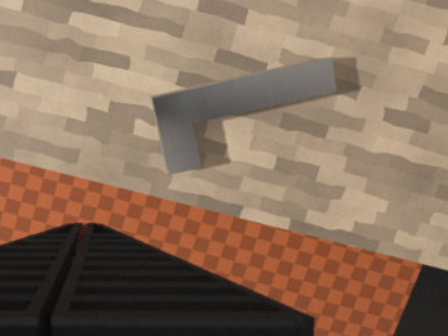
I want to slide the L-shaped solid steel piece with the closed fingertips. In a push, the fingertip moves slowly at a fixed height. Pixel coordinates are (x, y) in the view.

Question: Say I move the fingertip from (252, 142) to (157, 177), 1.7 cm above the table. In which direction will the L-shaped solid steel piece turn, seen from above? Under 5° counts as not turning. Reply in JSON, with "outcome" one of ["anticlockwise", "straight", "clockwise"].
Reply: {"outcome": "clockwise"}
